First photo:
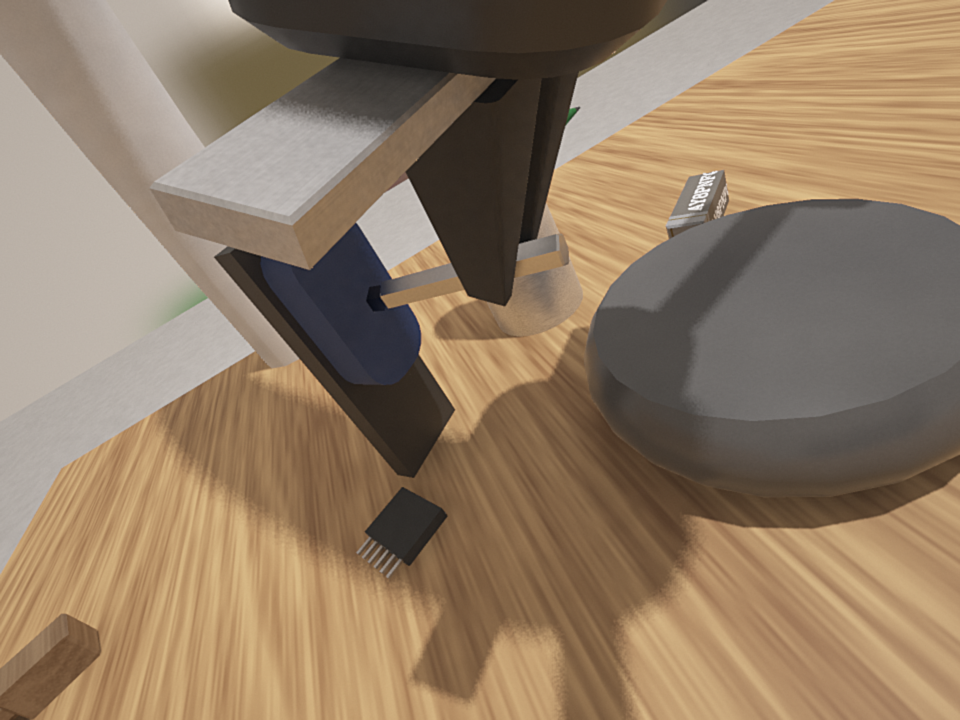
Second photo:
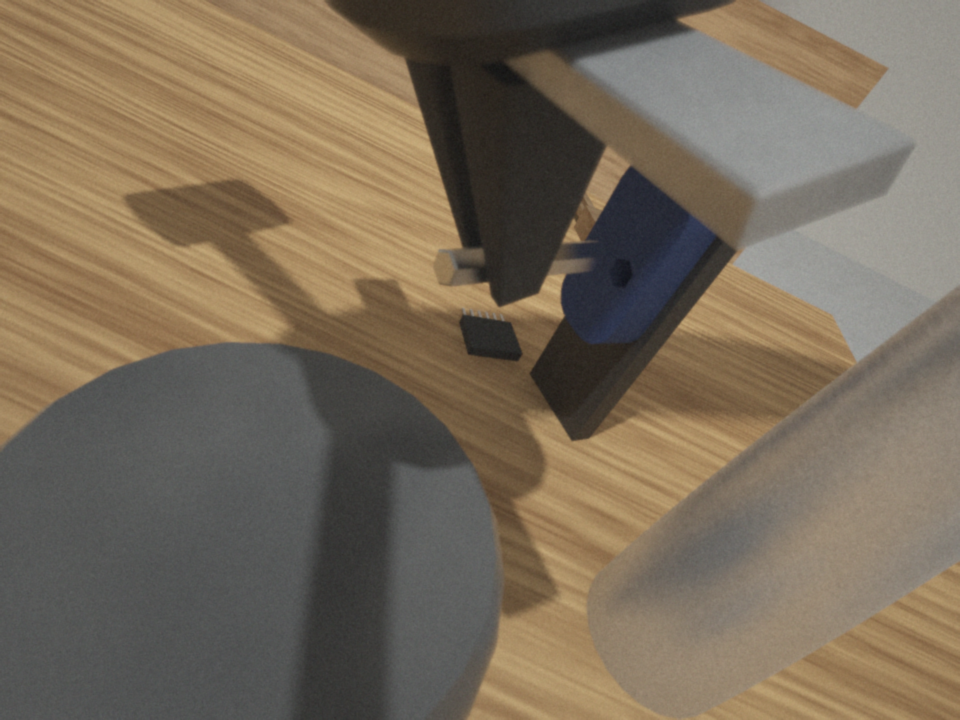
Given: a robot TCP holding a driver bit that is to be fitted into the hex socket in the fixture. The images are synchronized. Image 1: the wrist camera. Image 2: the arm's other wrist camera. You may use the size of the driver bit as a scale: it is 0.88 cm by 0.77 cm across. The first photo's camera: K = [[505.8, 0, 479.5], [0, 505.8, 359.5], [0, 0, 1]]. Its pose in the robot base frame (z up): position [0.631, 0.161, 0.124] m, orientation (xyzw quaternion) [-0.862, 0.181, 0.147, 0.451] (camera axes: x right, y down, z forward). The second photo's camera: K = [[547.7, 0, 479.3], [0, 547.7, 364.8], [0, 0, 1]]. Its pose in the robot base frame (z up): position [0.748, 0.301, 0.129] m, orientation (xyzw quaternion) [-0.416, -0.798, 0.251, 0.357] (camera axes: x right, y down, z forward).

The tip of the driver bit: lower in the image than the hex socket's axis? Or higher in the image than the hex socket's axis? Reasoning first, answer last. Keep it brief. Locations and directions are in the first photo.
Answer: Tip at [387, 294], hex socket at [377, 298]
Gap along the axis ≈ 9.6 mm
Pushed straight in, it lands at [365, 297]
Its miss has a component of 3.0 px up in the image
Scale that way ≈ 3.34 px/mm
Offset = 3.0 / 3.34 = 0.9 mm
Answer: higher
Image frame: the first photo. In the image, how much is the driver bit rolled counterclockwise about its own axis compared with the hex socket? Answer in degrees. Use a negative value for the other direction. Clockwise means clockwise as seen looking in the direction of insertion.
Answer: 2
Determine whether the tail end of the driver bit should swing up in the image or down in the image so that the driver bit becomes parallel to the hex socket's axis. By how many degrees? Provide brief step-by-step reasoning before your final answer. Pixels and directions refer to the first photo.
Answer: Tip at [387, 294]
50 mm back along its center line: [550, 252]
If it were straight, that would be at [540, 275]
The difference has a component of 22.1 px up in the image
At about 4.32 px/mm, that's 22.1 / 4.32 = 5.1 mm
Its tail end leans asin(5.1 / 50) = 6° that way, so its tip points down in the image
Answer: down, 6°
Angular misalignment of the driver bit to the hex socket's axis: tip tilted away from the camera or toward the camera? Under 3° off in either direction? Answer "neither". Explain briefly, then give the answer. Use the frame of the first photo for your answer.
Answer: If it were straight, the driver bit would be seen about 44° from end-on
It's seen about 54° from end-on
Its tail end leans 54 - 44 = 10° away from the camera, so its tip points toward the camera
Answer: toward
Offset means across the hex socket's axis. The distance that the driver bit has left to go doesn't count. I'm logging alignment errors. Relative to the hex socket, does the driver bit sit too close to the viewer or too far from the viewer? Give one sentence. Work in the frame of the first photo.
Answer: It sits too close to the viewer.
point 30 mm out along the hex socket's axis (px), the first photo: [452, 289]
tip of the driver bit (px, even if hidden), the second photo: [596, 255]
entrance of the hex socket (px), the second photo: [621, 273]
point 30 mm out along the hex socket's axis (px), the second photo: [538, 267]
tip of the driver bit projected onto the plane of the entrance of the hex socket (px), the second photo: [620, 257]
